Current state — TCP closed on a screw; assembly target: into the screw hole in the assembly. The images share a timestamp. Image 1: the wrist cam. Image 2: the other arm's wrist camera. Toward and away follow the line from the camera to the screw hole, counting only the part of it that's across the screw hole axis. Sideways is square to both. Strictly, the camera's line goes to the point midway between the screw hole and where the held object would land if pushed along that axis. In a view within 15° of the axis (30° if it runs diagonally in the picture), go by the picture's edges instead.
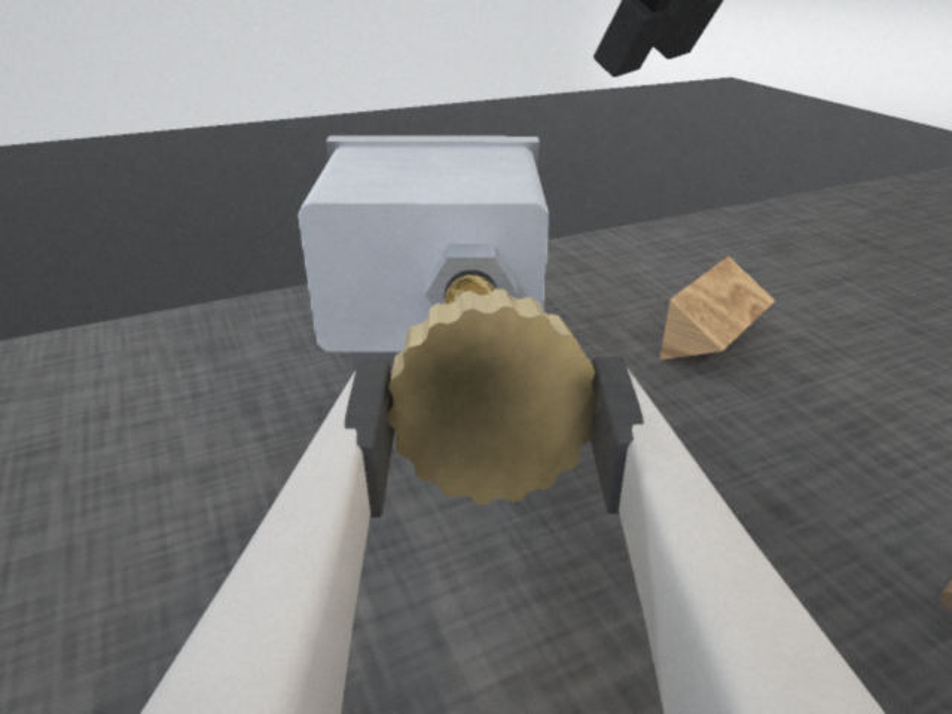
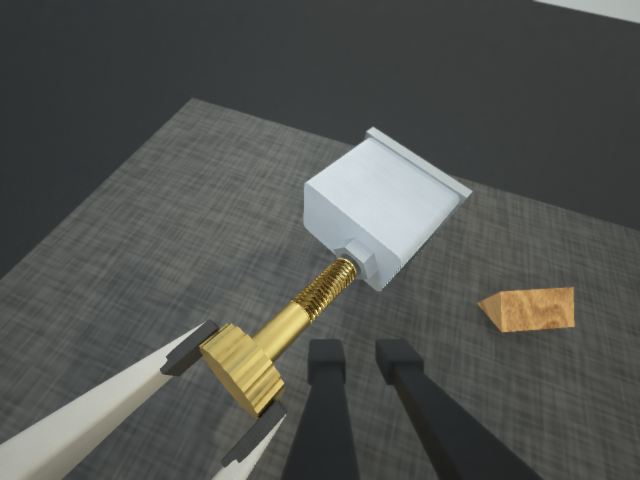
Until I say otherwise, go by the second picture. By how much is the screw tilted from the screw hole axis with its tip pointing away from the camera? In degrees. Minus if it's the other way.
14
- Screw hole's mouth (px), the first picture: (471, 294)
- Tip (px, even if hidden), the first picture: (471, 300)
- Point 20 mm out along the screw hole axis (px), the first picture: (471, 320)
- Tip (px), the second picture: (346, 268)
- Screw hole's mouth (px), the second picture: (350, 264)
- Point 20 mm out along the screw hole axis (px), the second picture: (332, 281)
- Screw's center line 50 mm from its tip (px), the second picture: (301, 311)
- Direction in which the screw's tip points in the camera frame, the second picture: [0.63, -0.49, 0.61]
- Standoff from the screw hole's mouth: 4.8 mm
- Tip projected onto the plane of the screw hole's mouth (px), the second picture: (350, 264)
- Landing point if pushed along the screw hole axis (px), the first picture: (471, 294)
